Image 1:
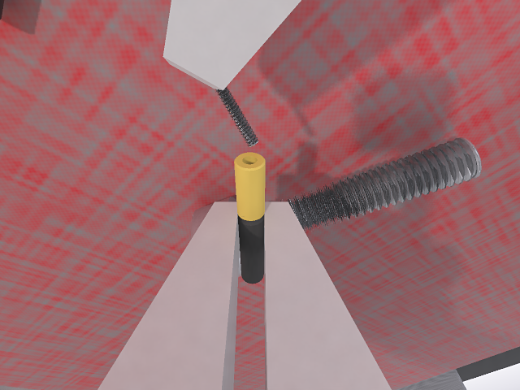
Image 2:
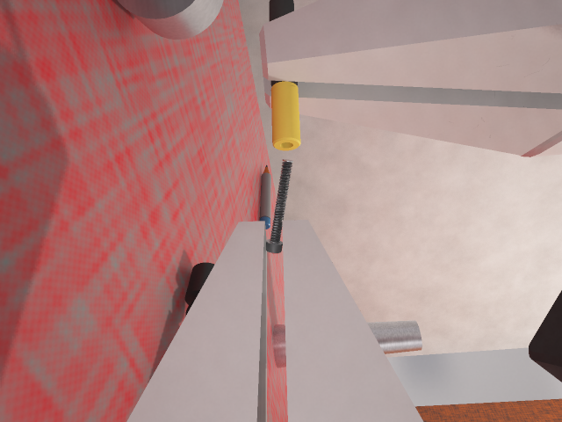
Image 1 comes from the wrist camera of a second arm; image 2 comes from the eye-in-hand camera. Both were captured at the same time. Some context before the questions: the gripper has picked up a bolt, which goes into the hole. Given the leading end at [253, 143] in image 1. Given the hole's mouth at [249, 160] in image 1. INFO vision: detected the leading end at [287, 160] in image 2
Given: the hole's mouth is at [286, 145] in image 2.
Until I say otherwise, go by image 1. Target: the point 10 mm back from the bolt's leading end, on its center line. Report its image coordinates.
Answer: [231, 105]
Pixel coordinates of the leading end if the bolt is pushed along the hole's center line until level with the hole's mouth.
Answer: [254, 160]
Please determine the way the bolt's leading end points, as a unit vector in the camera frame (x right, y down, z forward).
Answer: [0.48, 0.77, 0.42]
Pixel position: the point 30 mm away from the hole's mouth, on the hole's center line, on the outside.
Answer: [246, 23]
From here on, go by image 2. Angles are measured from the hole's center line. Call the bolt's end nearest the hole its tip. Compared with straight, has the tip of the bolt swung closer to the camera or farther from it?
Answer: closer
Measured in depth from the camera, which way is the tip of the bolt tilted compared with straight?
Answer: Toward the camera
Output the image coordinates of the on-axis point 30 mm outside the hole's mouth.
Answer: [290, 256]
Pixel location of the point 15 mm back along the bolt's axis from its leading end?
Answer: [279, 214]
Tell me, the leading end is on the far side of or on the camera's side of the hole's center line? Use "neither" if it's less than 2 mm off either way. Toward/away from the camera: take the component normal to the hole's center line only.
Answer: neither
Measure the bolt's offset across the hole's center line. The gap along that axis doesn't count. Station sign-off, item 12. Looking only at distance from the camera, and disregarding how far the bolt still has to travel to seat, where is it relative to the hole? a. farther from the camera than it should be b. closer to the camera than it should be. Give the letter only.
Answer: b
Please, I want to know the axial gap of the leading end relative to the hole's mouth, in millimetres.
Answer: 4.7
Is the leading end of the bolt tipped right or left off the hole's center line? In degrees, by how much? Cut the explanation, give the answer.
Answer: 11° right
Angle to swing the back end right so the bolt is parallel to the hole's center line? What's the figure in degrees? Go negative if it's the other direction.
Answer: +11
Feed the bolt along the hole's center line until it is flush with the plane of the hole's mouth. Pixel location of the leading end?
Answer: [287, 143]
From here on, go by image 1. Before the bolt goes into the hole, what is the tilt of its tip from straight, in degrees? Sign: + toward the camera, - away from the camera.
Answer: +13°
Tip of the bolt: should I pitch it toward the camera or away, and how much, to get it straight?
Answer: Away, 13°
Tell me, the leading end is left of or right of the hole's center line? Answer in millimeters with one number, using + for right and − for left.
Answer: +1.0
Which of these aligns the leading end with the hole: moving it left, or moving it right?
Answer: left
